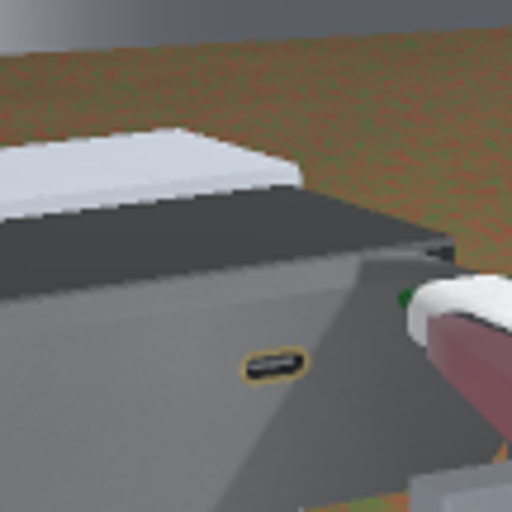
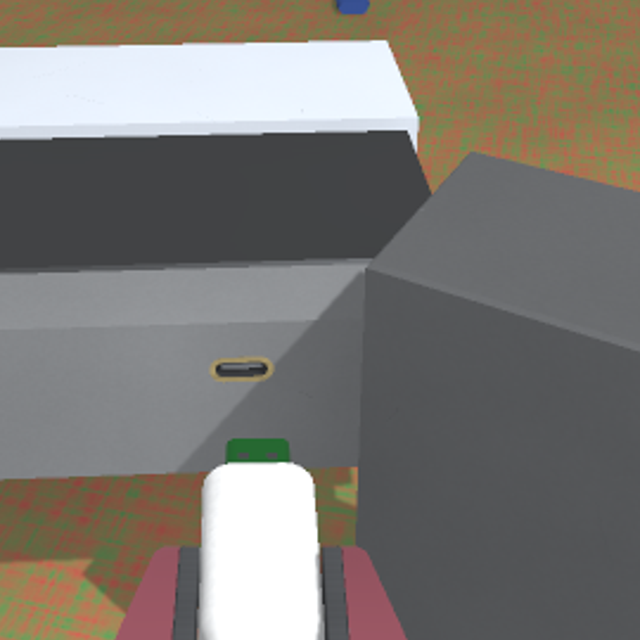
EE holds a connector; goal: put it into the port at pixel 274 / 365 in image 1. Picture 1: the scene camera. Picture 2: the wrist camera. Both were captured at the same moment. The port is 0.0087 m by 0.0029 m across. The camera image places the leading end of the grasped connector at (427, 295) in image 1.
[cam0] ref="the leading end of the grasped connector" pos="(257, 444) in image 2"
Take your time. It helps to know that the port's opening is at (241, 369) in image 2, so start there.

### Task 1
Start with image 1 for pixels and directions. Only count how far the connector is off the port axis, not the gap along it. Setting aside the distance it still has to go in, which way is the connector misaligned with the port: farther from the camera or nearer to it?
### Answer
Nearer
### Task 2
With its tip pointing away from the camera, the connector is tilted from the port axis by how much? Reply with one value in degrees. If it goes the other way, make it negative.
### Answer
+1
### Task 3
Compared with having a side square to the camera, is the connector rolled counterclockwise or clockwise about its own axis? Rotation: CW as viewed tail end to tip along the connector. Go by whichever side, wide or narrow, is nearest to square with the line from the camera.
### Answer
counterclockwise
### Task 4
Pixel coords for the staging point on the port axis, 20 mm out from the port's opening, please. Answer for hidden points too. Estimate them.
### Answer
(348, 399)
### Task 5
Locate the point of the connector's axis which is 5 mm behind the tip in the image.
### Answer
(448, 305)
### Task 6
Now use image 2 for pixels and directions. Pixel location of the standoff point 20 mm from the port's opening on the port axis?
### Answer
(246, 454)
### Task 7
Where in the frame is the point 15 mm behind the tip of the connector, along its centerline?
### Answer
(259, 535)
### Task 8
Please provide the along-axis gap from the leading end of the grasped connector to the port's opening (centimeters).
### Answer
3.73 cm
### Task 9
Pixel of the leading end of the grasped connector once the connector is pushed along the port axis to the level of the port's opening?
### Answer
(246, 283)
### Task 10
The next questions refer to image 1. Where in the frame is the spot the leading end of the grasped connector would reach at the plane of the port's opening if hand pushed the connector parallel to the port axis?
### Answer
(278, 240)
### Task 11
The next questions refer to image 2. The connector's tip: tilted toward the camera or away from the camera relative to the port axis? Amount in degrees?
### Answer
toward, 2 deg
